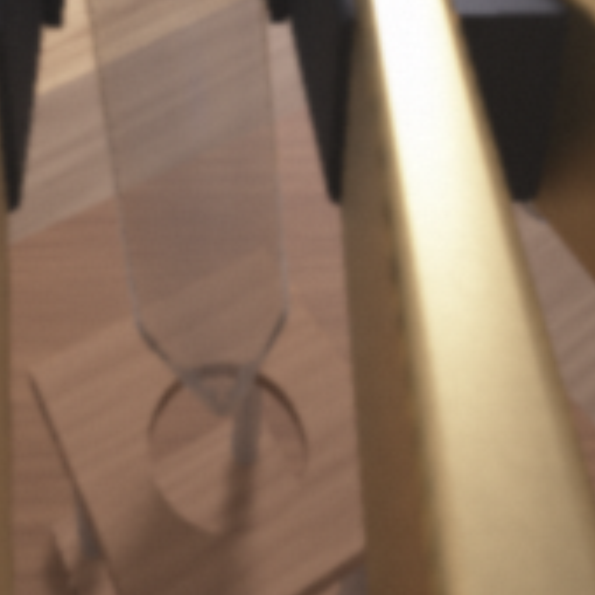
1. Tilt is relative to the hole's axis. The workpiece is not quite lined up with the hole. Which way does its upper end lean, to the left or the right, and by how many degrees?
To the left, 6.1°

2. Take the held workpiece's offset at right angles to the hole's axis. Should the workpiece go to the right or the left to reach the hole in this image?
The right

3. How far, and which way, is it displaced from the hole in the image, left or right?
1 mm left

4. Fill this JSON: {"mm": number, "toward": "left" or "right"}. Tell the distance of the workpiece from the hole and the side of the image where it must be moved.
{"mm": 1, "toward": "right"}

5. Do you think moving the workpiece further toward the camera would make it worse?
No

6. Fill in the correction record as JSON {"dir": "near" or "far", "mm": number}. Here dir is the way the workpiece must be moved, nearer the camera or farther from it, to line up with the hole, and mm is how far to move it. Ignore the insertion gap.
{"dir": "near", "mm": 5}

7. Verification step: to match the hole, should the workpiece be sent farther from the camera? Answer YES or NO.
NO

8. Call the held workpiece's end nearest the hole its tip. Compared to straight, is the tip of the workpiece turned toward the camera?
Yes

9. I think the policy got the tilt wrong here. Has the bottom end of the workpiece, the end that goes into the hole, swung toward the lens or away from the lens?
toward

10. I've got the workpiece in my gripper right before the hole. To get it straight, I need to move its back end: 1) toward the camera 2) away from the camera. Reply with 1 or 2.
1
